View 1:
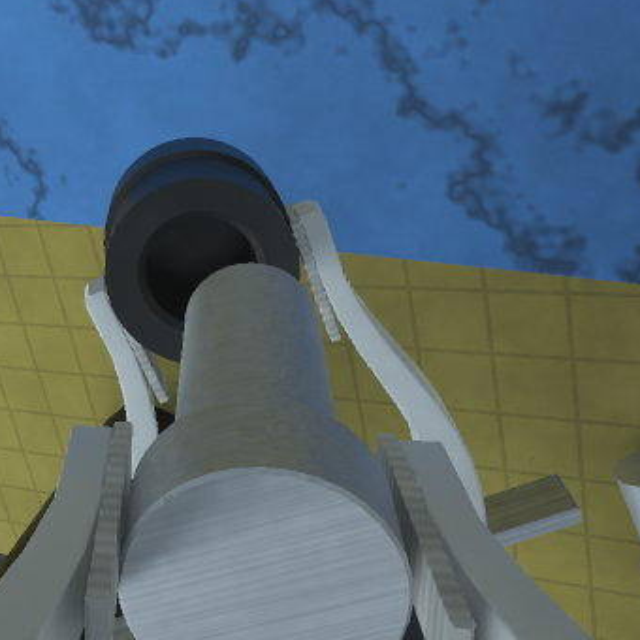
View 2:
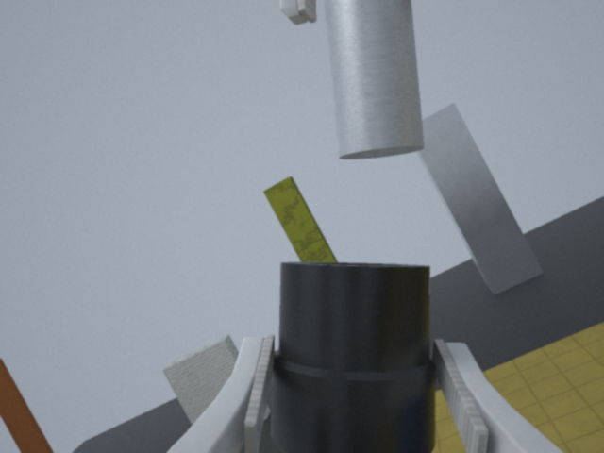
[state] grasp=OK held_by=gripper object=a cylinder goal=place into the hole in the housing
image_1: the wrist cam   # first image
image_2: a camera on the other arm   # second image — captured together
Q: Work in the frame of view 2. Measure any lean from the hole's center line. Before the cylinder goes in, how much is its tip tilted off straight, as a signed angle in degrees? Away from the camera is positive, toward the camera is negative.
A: +6°
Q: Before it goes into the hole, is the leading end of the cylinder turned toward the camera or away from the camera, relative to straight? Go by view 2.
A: away
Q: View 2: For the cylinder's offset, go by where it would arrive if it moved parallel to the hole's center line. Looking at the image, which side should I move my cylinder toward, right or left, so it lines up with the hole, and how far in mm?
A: Left, 6.6 mm
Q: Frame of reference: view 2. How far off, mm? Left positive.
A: -6.6 mm
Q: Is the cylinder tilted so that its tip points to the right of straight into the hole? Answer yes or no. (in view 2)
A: yes
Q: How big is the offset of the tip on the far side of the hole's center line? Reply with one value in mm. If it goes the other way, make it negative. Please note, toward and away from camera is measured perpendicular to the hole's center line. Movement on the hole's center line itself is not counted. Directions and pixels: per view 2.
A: -2.0
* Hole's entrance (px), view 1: x=202, y=273
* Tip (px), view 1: x=251, y=323
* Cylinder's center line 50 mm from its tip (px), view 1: x=259, y=515
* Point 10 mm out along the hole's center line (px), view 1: x=204, y=288
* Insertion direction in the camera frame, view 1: [0.05, -0.20, 0.98]
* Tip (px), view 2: x=381, y=153
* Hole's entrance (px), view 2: x=354, y=264
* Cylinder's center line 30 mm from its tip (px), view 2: x=370, y=37
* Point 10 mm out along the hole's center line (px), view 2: x=354, y=226
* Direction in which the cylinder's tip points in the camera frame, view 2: [0.10, 0.99, 0.03]
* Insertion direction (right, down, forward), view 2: [-0.02, 1.00, -0.05]
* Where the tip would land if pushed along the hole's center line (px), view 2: x=379, y=264
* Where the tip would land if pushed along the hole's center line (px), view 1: x=236, y=273
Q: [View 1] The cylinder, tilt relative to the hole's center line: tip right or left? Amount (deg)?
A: Right, 6 deg
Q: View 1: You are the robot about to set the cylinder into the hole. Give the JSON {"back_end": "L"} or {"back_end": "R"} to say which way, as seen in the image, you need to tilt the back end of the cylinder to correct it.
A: {"back_end": "R"}
